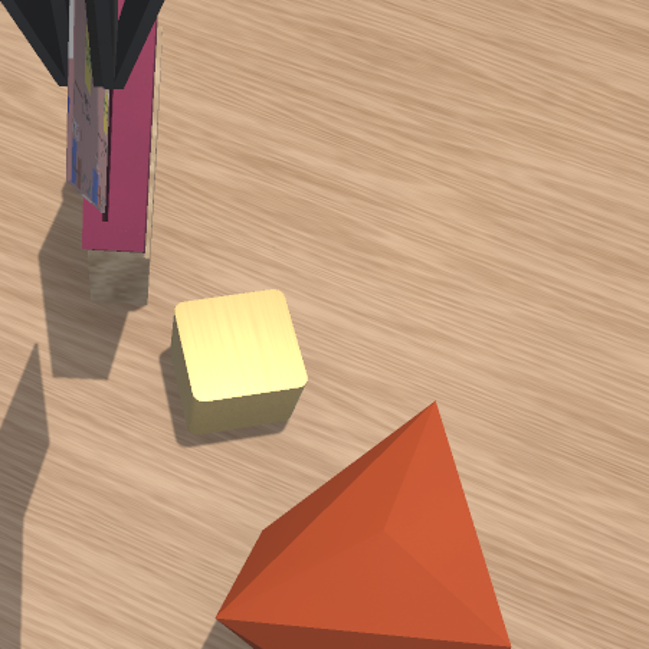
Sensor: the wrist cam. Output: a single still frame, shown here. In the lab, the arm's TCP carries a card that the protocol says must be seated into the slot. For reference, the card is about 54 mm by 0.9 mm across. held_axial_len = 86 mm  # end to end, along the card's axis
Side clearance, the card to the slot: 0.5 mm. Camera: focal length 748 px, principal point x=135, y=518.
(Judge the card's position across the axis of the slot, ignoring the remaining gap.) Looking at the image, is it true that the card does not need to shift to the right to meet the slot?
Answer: Yes

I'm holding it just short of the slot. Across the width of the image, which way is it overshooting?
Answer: To the right.
